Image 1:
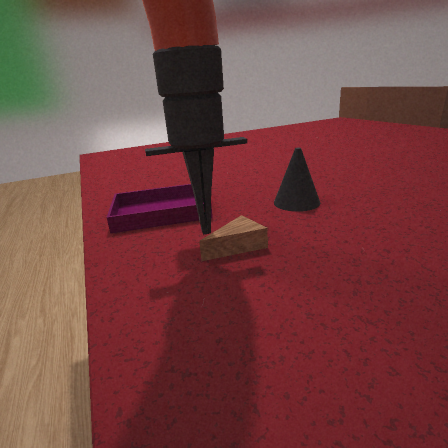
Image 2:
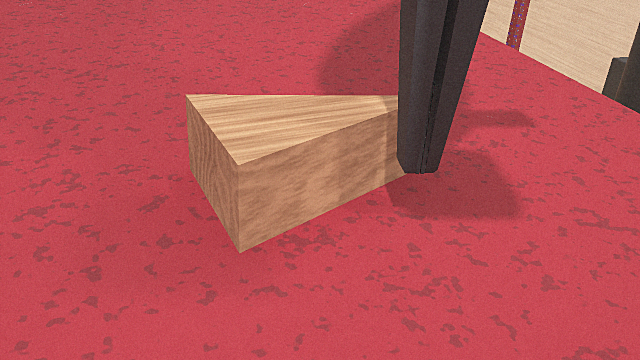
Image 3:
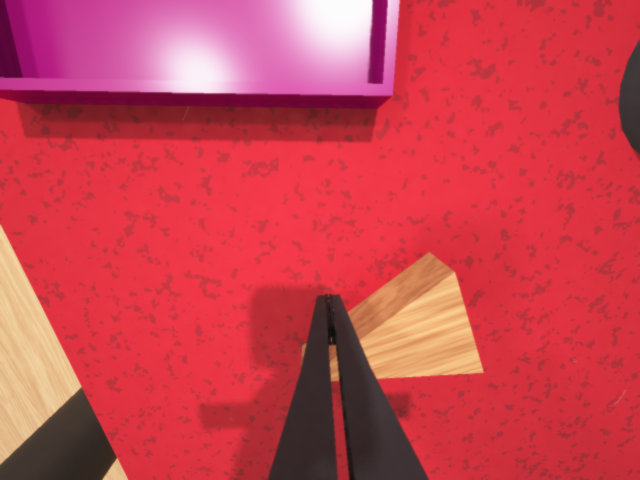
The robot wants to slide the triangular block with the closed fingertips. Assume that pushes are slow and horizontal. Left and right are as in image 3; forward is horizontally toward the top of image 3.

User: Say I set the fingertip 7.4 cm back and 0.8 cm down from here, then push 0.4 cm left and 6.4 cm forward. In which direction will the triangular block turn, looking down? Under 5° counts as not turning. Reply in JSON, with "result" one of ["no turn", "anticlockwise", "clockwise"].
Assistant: {"result": "clockwise"}
